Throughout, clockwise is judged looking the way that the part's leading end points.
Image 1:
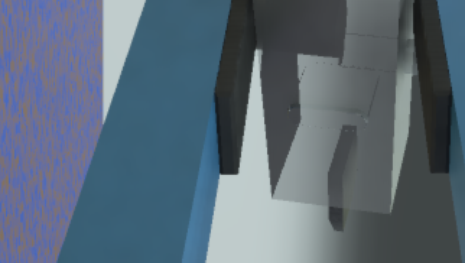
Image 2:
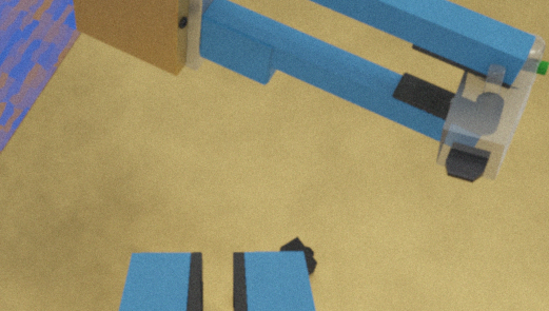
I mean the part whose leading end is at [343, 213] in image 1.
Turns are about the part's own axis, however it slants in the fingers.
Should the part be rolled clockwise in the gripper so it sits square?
No
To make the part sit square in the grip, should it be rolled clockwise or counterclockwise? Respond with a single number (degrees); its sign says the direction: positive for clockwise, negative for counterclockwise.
-11
